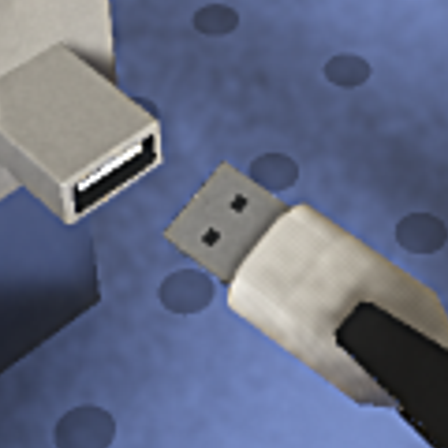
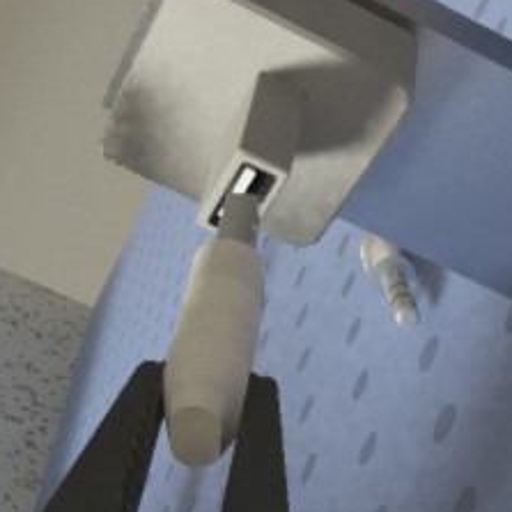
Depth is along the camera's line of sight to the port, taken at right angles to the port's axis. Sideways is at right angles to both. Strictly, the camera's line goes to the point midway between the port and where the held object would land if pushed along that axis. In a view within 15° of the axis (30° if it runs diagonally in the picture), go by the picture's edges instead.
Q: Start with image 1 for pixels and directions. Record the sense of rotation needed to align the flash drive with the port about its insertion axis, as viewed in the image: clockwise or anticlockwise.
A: clockwise

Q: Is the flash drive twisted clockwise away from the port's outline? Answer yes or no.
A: No

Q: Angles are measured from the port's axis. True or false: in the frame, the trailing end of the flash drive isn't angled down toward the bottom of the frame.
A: True

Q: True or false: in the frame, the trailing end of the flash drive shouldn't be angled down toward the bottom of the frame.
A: False

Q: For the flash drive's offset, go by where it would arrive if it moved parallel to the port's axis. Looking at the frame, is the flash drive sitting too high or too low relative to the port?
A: Too high

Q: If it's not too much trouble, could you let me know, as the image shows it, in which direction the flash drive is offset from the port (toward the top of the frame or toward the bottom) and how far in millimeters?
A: Toward the top of the frame, 3.7 mm

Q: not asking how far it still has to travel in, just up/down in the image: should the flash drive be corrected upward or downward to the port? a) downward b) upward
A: a

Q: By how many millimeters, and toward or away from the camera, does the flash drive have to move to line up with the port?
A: 1.9 mm toward the camera.

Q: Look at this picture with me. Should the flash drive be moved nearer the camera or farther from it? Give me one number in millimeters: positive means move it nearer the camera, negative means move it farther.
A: +1.9 mm

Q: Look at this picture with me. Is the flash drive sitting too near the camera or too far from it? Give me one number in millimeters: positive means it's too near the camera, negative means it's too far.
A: -1.9 mm
